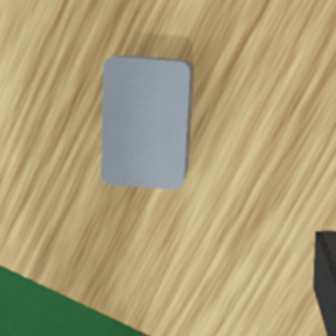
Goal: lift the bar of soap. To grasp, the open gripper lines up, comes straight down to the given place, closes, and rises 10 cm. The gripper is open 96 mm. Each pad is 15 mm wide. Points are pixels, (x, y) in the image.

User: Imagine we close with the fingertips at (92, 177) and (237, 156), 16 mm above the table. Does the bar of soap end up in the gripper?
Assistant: Yes.
